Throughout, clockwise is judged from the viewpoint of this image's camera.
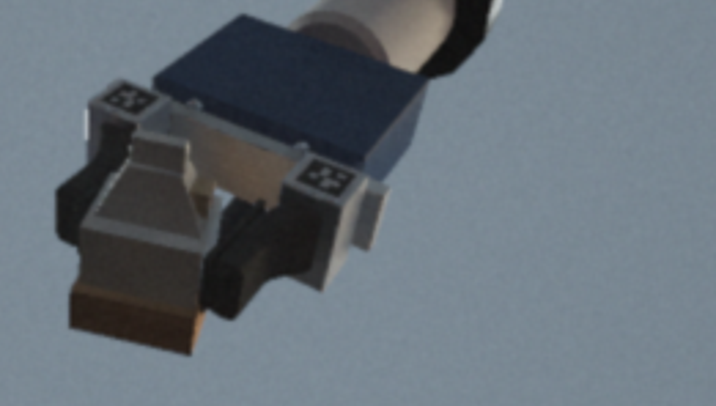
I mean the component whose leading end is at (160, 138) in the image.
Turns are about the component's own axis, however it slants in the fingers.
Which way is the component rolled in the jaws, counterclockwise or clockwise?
Counterclockwise
